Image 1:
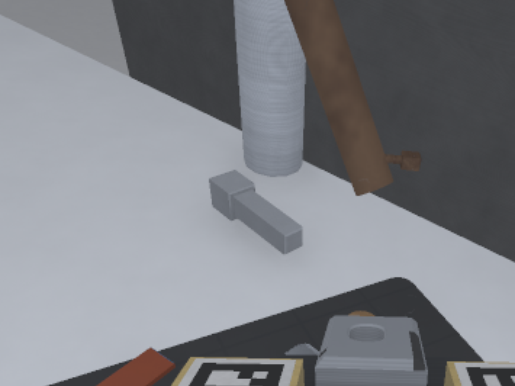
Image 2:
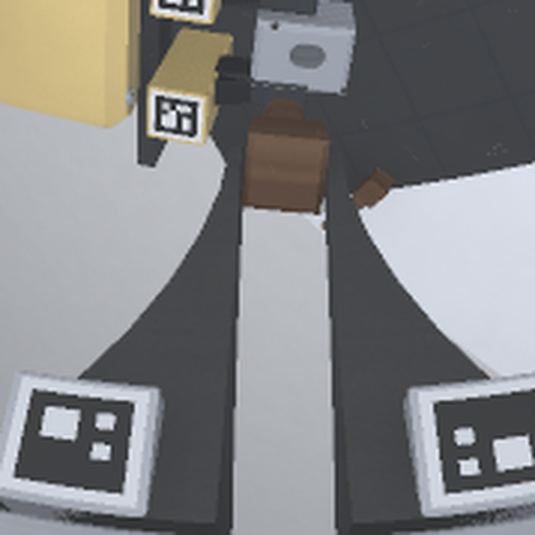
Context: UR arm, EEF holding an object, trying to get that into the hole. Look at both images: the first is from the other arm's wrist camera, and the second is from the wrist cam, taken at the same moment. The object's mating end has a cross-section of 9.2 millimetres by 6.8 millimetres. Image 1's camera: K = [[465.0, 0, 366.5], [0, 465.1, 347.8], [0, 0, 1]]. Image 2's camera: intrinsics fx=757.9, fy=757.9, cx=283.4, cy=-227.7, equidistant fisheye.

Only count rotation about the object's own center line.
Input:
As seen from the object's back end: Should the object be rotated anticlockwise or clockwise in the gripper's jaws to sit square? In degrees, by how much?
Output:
6.3° anticlockwise
